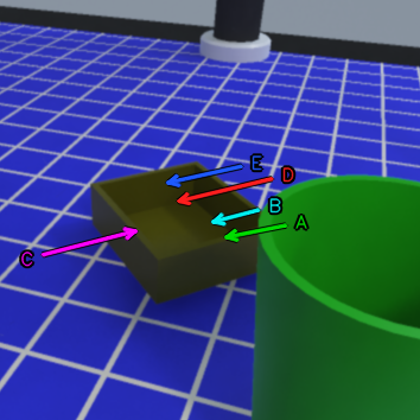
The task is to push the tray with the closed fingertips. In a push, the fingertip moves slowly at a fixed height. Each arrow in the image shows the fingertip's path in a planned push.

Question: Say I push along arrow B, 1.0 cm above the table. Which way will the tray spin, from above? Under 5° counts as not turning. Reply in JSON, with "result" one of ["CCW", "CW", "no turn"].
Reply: {"result": "no turn"}
